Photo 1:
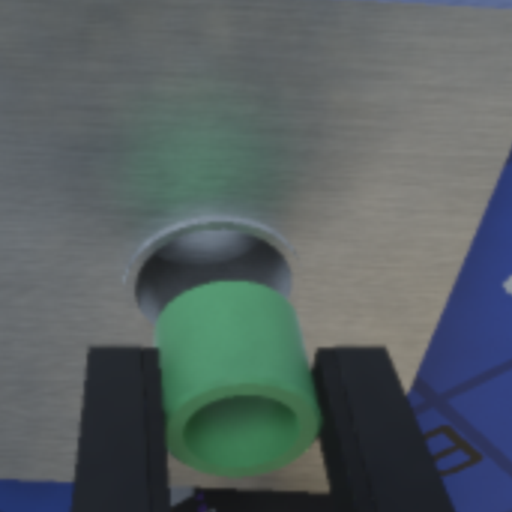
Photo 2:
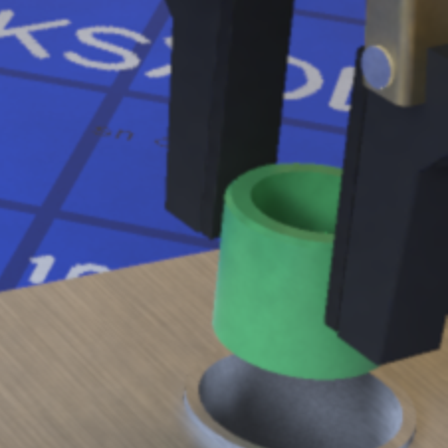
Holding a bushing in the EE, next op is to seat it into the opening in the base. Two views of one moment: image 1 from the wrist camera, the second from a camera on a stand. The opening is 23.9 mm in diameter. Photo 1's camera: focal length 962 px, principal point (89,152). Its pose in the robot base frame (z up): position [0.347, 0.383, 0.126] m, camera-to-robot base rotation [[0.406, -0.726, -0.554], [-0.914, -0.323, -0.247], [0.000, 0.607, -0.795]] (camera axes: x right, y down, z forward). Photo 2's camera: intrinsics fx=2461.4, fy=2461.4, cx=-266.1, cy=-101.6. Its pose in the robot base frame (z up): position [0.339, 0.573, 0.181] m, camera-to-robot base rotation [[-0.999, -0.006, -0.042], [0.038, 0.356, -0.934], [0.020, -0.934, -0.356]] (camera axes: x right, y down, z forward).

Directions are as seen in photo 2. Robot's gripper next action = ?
It's lined up and straight, so push it straight in.
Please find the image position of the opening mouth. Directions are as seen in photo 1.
(213,288)
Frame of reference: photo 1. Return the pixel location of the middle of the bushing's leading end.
(226,332)
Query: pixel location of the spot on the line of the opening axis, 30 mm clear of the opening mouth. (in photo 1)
(237,457)
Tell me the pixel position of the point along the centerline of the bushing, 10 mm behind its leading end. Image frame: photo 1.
(234,388)
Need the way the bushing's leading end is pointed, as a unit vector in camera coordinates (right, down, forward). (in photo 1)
[0.00, -0.61, 0.79]
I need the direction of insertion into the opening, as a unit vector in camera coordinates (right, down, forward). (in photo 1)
[0.00, -0.61, 0.79]
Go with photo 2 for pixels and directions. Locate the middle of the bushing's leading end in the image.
(302,331)
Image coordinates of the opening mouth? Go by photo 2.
(299,400)
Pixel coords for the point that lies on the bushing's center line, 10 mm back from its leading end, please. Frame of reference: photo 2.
(311,257)
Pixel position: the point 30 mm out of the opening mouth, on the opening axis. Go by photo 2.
(326,175)
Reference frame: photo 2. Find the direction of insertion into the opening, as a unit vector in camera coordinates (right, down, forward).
[-0.02, 0.93, 0.36]
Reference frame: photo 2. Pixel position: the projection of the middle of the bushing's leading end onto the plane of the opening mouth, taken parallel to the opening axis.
(294,396)
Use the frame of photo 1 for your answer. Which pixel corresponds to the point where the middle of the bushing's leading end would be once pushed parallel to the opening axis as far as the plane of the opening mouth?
(219,288)
